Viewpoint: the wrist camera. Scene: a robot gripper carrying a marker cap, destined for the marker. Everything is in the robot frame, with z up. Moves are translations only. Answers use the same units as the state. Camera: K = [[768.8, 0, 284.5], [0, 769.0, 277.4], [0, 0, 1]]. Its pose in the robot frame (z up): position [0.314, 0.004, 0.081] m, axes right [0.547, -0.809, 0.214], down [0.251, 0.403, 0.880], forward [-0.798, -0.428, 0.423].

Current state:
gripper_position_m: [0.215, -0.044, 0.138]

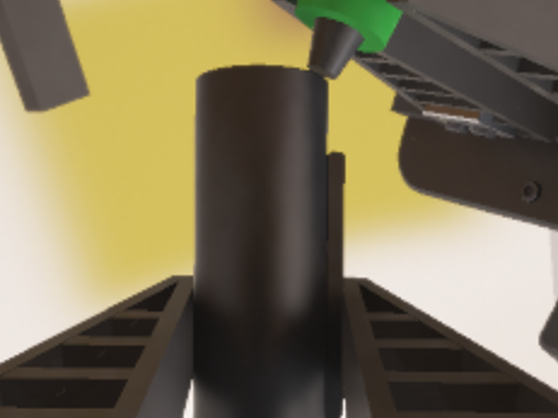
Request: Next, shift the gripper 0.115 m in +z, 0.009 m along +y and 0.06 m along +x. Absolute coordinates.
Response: [0.275, -0.035, 0.253]
